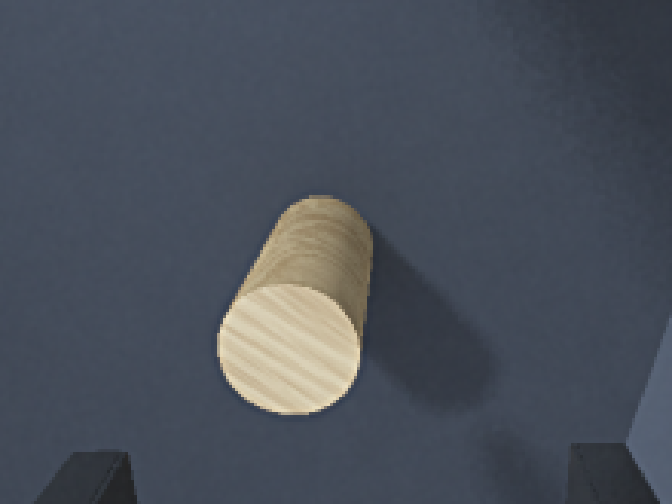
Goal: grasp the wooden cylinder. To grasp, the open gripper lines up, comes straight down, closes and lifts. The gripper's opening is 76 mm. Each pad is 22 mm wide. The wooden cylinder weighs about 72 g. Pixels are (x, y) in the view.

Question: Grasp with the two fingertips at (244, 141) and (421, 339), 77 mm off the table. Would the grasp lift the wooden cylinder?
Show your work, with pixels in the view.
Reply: Way in: clear.
The fingers overlap it by 26 mm from their tips.
They only catch its edge, so the first finger pushes it aside.
Answer: No.
